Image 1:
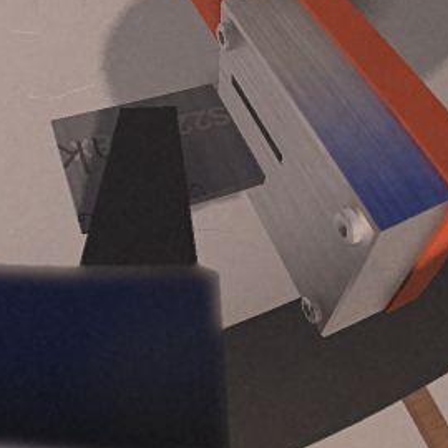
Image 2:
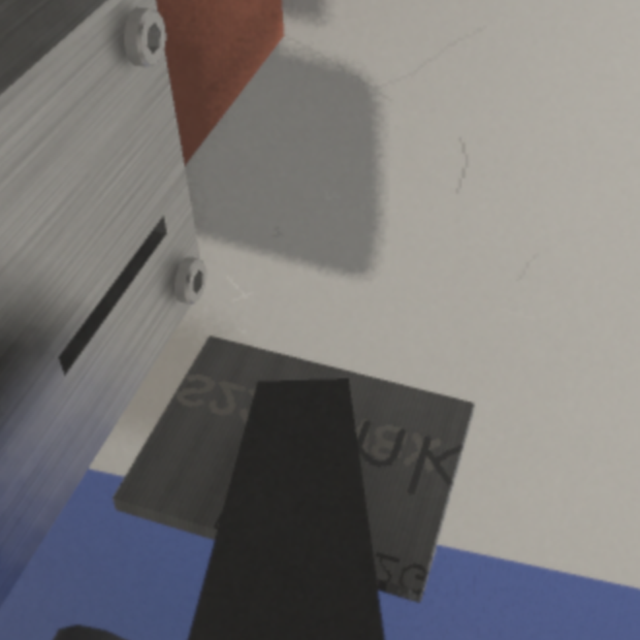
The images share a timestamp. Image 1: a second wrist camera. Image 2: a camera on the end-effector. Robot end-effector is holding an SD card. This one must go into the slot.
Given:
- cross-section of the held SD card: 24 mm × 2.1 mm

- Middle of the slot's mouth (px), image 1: (255, 116)
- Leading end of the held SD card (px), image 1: (237, 130)
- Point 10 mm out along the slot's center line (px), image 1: (210, 130)
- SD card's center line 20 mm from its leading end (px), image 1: (131, 157)
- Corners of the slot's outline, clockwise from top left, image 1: (231, 73), (282, 156), (280, 164), (231, 82)
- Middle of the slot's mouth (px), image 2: (117, 289)
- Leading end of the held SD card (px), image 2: (164, 415)
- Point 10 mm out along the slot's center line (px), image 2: (199, 305)
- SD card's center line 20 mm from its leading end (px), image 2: (338, 464)
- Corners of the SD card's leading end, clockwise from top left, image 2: (208, 334), (209, 347), (113, 509), (111, 497)
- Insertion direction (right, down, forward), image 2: [-0.95, -0.17, 0.25]
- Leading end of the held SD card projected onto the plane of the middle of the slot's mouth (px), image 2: (96, 399)
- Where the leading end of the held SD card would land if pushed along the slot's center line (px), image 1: (278, 117)

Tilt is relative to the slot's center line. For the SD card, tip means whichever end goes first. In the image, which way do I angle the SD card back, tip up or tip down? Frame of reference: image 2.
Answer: Tip down

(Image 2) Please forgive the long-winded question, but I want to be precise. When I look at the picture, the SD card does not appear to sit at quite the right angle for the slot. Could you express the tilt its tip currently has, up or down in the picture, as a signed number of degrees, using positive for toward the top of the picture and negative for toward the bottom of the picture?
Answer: +2°

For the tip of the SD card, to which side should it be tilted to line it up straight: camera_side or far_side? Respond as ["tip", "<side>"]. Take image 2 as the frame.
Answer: ["tip", "far_side"]

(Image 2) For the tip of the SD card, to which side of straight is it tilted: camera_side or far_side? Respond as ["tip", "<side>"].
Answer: ["tip", "camera_side"]
